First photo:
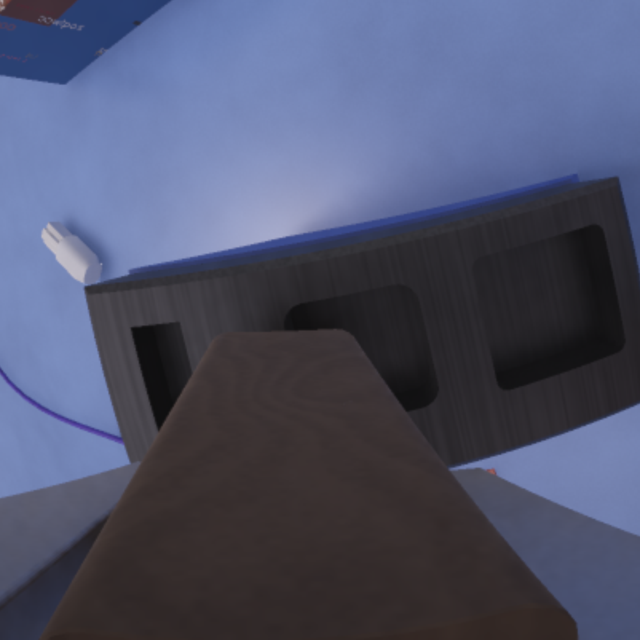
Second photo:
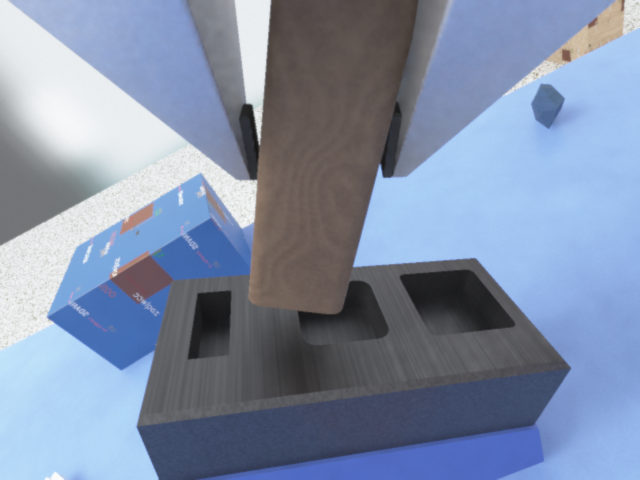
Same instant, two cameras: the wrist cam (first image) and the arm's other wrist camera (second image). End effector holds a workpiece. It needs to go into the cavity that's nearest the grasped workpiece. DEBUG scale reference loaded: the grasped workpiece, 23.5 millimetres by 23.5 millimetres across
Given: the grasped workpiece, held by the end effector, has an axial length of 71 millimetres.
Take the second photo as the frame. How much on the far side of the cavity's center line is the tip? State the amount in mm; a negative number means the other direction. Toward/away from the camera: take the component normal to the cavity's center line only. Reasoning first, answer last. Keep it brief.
The second photo: tip at [297, 280], cavity at [339, 309]
The first photo: tip at [287, 400], cavity at [362, 358]
Let g be the gap along the axis, d the offset away from the second photo's camera, and s the offset to the right in the second photo
s ≈ -12.2 mm
In the second photo it looks 6.5 mm out along the axis: 0.72 g + 0.69 d + 0.05 s = 6.5
In the first photo it looks 6.2 mm out along the axis: 0.26 g - 0.96 d + 0.08 s = 6.2
Solving: g = 13.5 mm, d = -3.8 mm
So: -3.8

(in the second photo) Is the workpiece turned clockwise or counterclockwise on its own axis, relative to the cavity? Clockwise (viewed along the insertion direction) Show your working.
Across its tip, its midline runs from [253, 274] to [340, 285]
Matched to the cavity, that would run from [253, 279] to [339, 280]
So it's rolled about 10° clockwise
So: Clockwise

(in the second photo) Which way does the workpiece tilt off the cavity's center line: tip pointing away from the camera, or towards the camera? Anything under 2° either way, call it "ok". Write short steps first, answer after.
If it were straight, the workpiece would be seen about 50° from end-on
It's seen about 51° from end-on
Its rear end leans 51 - 50 = 1° away from the camera, so its tip points towards the camera
So: ok

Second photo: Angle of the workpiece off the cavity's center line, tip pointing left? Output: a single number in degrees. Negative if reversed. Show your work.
Tip at [297, 280]
50 mm back along its center line: [329, 82]
If it were straight, that would be at [299, 79]
The difference has a component of 29.8 px right
At about 5.15 px/mm, that's 29.8 / 5.15 = 5.8 mm
Its rear end leans asin(5.8 / 50) = 7° that way, so its tip points left
So: 7
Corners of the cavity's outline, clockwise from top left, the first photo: [279, 307], [414, 279], [442, 403], [311, 430]
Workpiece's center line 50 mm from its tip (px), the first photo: [301, 578]
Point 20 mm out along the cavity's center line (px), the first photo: [365, 392]
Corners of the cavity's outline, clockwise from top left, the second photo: [293, 285], [367, 279], [392, 337], [303, 346]
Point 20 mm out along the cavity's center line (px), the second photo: [344, 254]
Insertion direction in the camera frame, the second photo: [-0.04, 0.83, 0.56]
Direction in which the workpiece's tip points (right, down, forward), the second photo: [-0.16, 0.83, 0.53]
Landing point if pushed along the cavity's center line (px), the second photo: [297, 316]
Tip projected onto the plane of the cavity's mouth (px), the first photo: [294, 376]
